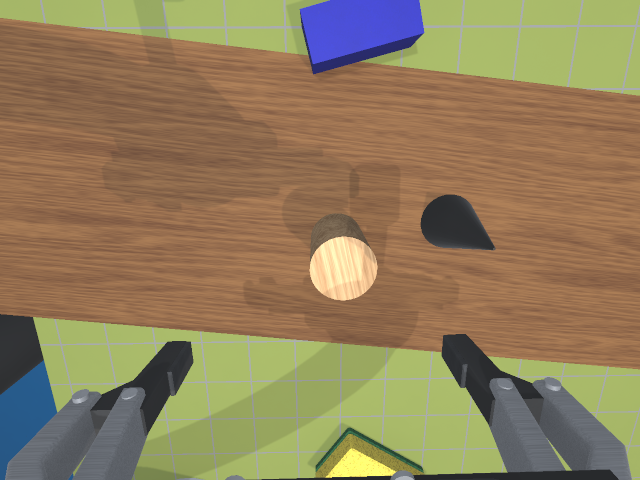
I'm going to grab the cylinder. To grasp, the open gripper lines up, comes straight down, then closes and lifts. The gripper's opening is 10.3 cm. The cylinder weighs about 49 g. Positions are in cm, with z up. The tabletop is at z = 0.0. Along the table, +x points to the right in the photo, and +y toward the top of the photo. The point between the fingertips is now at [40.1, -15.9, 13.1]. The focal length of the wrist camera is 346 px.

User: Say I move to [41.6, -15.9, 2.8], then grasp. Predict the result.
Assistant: It's held firmly, and lifts cleanly.
